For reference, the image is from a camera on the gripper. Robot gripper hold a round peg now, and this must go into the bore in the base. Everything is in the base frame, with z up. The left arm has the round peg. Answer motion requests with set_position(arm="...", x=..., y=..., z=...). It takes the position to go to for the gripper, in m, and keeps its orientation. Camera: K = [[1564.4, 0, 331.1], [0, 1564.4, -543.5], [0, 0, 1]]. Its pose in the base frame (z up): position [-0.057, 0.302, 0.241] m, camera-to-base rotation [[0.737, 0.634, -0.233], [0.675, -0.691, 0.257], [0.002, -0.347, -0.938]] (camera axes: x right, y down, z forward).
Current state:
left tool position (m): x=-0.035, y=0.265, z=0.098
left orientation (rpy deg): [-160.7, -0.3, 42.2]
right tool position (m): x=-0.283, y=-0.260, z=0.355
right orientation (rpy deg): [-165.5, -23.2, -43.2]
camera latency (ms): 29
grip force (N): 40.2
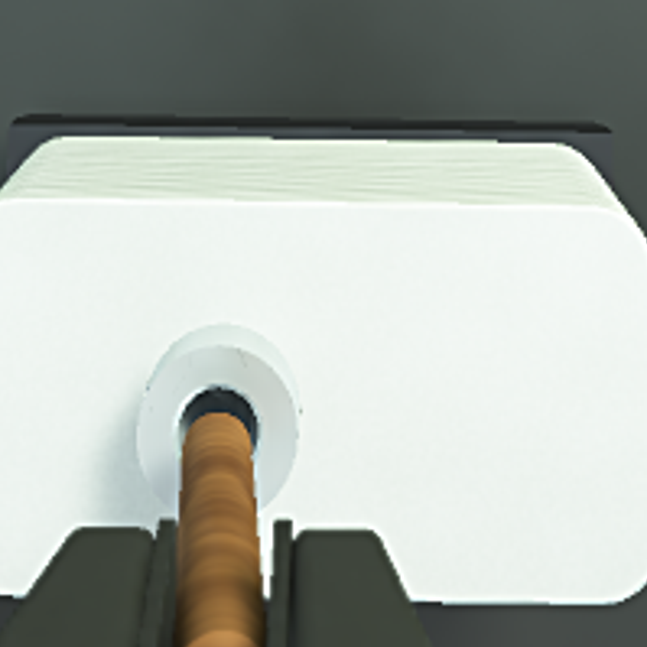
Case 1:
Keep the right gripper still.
set_position(arm="right", x=-0.283, y=-0.260, z=0.355)

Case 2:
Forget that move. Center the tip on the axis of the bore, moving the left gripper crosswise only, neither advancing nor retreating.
set_position(arm="left", x=-0.035, y=0.265, z=0.098)
